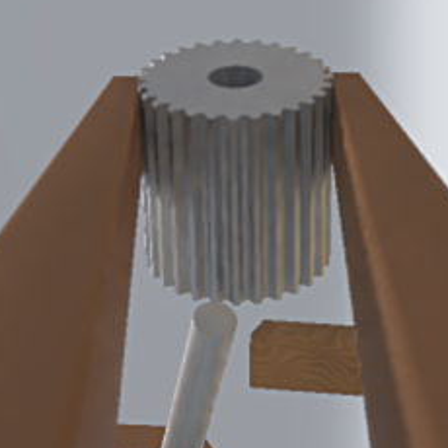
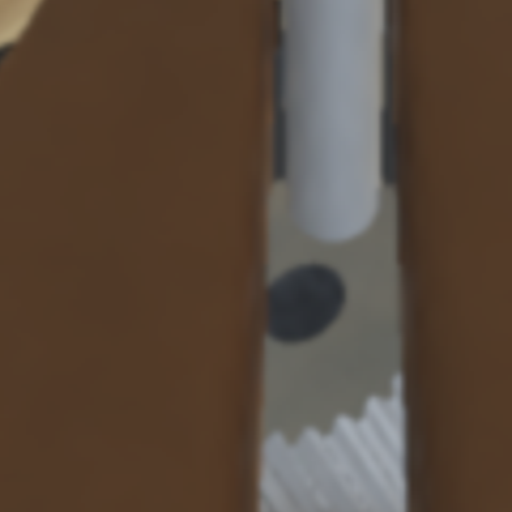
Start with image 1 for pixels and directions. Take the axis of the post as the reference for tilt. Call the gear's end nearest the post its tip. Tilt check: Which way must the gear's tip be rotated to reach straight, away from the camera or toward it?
The tip must be rotated 19° away from the camera.

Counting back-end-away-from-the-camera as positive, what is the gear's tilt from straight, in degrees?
19 degrees

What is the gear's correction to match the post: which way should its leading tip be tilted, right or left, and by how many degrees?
Left, 14 degrees

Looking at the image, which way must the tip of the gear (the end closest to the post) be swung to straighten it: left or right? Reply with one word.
left

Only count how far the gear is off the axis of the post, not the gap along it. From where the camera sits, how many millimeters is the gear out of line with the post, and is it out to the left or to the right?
0.6 mm, to the right

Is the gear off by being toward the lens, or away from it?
Toward the lens, 1.9 mm.
